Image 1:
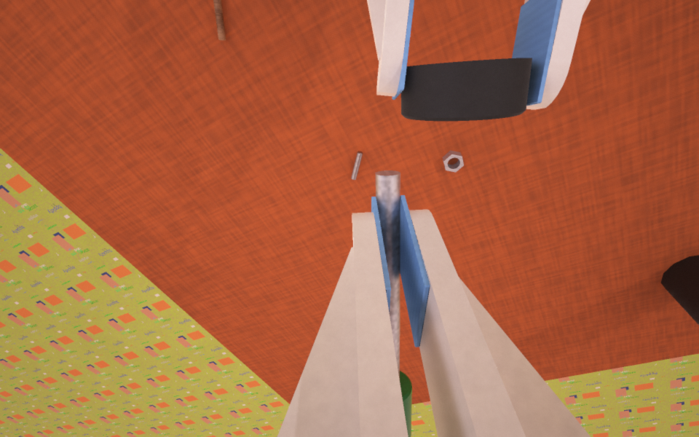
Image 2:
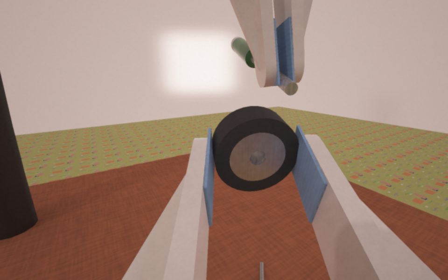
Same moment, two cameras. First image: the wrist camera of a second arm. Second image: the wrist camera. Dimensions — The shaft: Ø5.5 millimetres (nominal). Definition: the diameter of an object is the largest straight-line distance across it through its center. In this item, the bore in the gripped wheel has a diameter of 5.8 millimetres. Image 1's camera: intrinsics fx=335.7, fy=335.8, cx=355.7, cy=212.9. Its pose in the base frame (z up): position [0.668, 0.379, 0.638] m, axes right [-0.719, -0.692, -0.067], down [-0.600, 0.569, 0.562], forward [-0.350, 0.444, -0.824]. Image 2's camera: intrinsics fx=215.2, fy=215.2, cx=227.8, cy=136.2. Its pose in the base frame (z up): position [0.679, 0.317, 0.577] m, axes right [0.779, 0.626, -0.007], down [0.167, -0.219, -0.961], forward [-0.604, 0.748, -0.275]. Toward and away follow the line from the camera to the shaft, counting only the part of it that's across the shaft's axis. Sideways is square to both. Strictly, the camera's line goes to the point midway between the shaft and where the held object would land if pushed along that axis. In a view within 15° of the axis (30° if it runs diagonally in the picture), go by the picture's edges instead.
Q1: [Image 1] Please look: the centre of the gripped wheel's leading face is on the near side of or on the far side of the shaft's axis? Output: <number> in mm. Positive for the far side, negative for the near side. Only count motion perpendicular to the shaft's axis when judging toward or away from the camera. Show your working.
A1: Image 1: leading end at (460, 114), shaft at (387, 173)
Image 2: leading end at (249, 141), shaft at (291, 89)
Let g be the gap along the axis, d the offset away from image 1's camera, and s the offset to the right in image 1
s ≈ 16.5 mm
In image 1 it looks 14.4 mm out along the axis: 0.98 g + 0.21 d - 0.02 s = 14.4
In image 2 it looks 24.6 mm across the axis (down is positive): 0.88 d + 0.48 s = 24.6
Solving: g = 11.0 mm, d = 19.0 mm
So: 19.0
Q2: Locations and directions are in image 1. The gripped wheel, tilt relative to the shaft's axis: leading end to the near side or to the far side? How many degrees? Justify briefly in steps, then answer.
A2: Leading end at (460, 114)
10 mm back along its center line: (462, 71)
If it were straight, that would be at (462, 71)
The difference has a component of 0.2 px to the near side
At about 0.48 px/mm, that's 0.2 / 0.48 = 0.4 mm
Its tail end leans asin(0.4 / 10) = 2° that way, so its leading end points to the far side
So: 2° to the far side
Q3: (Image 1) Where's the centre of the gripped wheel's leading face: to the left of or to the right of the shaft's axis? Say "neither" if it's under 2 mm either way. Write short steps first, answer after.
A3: Leading end at (460, 114), shaft at (387, 173)
Gap along the axis ≈ 11.1 mm
Pushed straight on, it lands at (457, 157)
Its miss has a component of 69.2 px right
Scale that way ≈ 4.2 px/mm
Offset = 69.2 / 4.2 = 16.5 mm
So: right
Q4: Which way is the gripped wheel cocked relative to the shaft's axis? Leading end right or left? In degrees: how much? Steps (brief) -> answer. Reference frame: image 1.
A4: Leading end at (460, 114)
10 mm back along its center line: (462, 71)
If it were straight, that would be at (462, 71)
The difference has a component of 0.4 px left
At about 4.29 px/mm, that's 0.4 / 4.29 = 0.1 mm
Its tail end leans asin(0.1 / 10) = 1° that way, so its leading end points right
So: 1° right
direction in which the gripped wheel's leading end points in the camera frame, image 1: [0.06, 0.93, 0.37]
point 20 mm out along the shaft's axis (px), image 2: (315, 109)
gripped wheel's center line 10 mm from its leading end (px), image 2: (256, 155)
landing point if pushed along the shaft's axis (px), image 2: (243, 127)
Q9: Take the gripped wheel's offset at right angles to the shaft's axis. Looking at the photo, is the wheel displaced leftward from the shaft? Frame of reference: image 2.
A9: Yes
